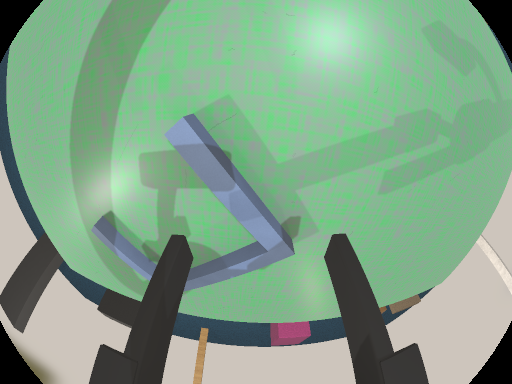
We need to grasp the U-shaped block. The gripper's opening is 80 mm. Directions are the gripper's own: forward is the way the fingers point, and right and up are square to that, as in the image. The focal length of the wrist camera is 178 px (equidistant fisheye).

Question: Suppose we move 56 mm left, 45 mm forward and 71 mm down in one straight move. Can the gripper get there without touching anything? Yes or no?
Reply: No

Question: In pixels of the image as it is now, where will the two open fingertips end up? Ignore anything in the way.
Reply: (170, 256) and (242, 261)

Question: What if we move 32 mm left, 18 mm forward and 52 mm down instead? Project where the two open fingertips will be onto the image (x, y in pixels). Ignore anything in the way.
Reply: (177, 269) and (268, 274)

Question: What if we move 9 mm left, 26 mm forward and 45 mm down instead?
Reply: (201, 260) and (295, 261)

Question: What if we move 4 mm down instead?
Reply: (191, 252) and (325, 251)

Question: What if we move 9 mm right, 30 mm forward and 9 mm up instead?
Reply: (211, 205) and (329, 204)

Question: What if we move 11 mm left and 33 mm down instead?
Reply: (187, 276) and (300, 278)
